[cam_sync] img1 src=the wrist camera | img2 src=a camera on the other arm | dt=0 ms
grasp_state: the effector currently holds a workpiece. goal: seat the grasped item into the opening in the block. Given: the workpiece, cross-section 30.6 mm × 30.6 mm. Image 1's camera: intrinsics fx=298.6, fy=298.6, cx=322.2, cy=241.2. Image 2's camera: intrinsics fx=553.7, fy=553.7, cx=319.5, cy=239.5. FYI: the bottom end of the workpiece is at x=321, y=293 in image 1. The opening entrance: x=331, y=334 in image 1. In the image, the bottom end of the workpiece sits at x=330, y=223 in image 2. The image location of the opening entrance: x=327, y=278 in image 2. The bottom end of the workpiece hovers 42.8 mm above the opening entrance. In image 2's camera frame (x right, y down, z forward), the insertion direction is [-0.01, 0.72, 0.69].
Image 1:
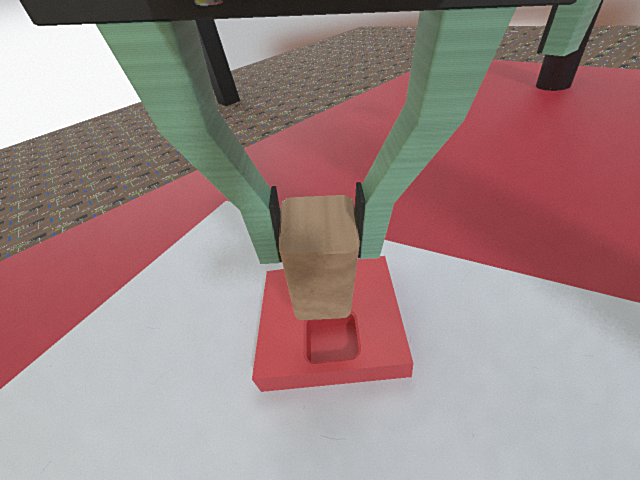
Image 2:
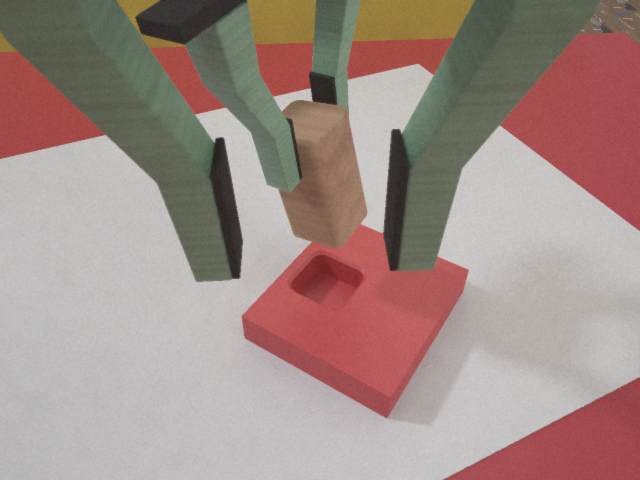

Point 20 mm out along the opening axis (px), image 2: x=328, y=253
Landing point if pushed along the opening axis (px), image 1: x=331, y=333

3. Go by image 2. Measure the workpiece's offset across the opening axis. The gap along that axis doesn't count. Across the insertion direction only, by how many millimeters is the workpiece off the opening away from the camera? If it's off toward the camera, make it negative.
-1.1 mm
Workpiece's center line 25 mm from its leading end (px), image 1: x=320, y=270

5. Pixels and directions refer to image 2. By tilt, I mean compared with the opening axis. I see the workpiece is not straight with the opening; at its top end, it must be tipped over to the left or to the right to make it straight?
It must be tipped to the right.

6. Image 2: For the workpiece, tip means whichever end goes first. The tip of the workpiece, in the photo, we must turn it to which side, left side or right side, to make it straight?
left
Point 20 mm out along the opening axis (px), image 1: x=326, y=317

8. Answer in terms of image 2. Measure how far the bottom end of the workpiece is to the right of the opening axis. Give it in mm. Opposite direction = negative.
0.7

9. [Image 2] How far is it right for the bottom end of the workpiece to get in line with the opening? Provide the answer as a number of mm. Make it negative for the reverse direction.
-0.7
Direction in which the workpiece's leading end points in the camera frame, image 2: [0.21, 0.70, 0.68]

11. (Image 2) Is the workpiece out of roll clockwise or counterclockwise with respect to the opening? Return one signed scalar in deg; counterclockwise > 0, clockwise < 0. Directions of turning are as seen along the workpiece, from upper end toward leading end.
-0.1

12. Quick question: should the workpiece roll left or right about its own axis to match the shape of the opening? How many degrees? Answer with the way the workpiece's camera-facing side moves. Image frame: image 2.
0.1° right
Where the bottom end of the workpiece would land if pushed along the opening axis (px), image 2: x=328, y=280
